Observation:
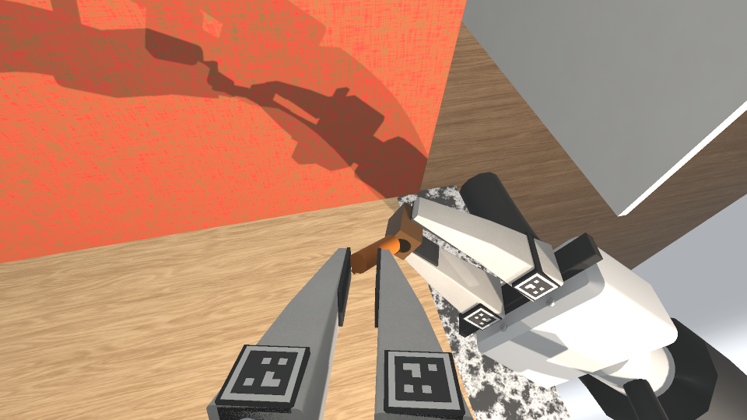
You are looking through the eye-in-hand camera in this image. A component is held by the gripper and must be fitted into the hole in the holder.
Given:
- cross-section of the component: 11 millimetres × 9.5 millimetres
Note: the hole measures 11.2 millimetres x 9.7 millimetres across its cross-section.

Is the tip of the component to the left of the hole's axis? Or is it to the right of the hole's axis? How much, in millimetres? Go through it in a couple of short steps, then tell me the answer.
Tip at [391, 244], hole at [401, 245]
Gap along the axis ≈ 2.7 mm
Pushed straight in, it lands at [392, 240]
Its miss has a component of 9.8 px left
Scale that way ≈ 1.96 px/mm
Offset = 9.8 / 1.96 = 5.0 mm
Final answer: left, 5.0 mm
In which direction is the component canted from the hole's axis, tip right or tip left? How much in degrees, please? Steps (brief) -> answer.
Tip at [391, 244]
20 mm back along its center line: [368, 257]
If it were straight, that would be at [386, 274]
The difference has a component of 20.3 px left
At about 2.19 px/mm, that's 20.3 / 2.19 = 9.3 mm
Its tail end leans asin(9.3 / 20) = 28° that way, so its tip points right
Final answer: right, 28°
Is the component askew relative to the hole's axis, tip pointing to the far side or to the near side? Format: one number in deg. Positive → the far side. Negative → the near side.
+18
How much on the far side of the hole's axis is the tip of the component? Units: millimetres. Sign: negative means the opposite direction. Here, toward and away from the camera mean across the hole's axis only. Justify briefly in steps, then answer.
Tip at [391, 244], hole at [401, 245]
Gap along the axis ≈ 2.7 mm
Pushed straight in, it lands at [392, 240]
Its miss has a component of 3.8 px to the near side
Scale that way ≈ 1.41 px/mm
Offset = 3.8 / 1.41 = 2.7 mm
Final answer: -2.7
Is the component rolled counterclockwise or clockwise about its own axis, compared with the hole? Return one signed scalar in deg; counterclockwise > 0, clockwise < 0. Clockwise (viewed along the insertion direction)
+11
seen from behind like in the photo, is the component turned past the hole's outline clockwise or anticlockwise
anticlockwise
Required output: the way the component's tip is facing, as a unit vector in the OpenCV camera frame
[0.58, -0.22, 0.78]
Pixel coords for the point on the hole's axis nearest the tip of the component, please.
[401, 249]
